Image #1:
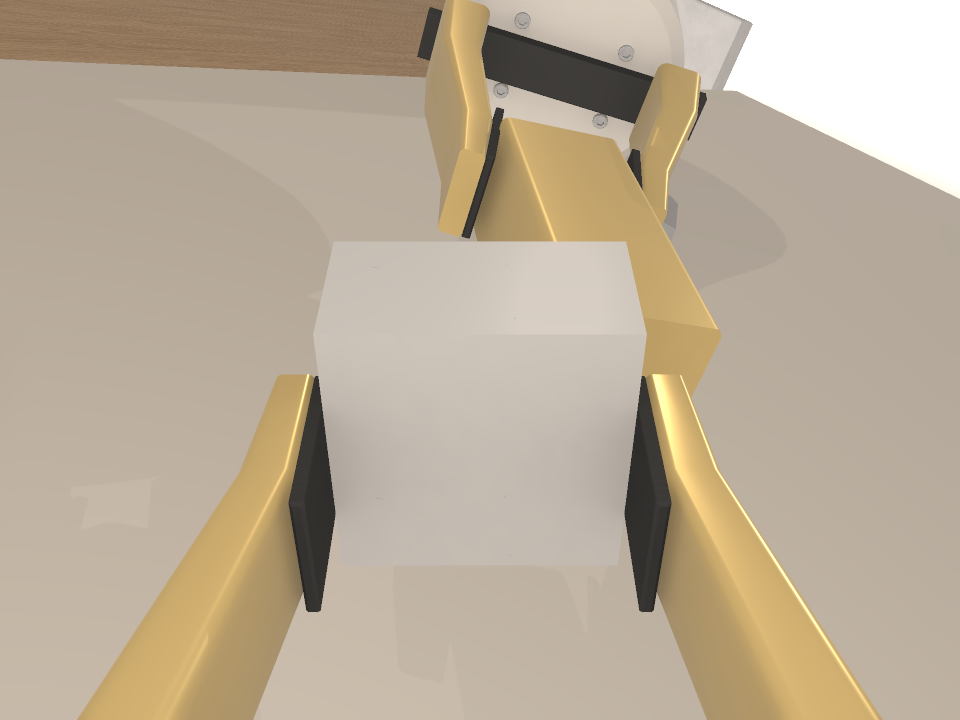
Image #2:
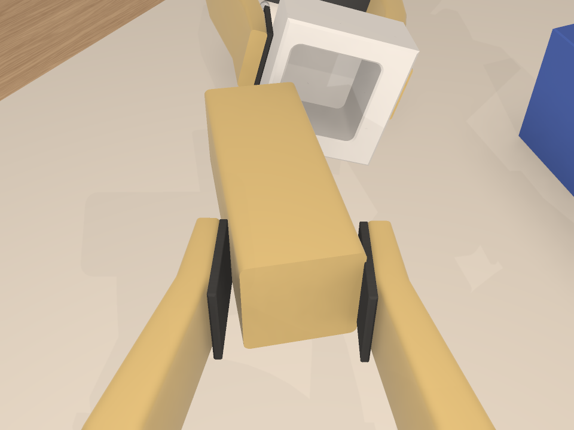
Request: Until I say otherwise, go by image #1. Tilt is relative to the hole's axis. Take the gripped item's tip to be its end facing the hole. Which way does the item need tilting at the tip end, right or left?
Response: Left
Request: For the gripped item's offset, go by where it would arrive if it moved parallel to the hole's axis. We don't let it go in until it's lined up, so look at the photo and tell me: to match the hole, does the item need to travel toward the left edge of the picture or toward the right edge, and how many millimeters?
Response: Toward the left edge, 22.5 mm
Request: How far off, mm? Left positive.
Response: -22.5 mm
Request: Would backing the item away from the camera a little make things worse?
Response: Yes
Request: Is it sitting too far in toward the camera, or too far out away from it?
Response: Too far out away from it
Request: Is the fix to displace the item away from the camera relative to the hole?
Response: No
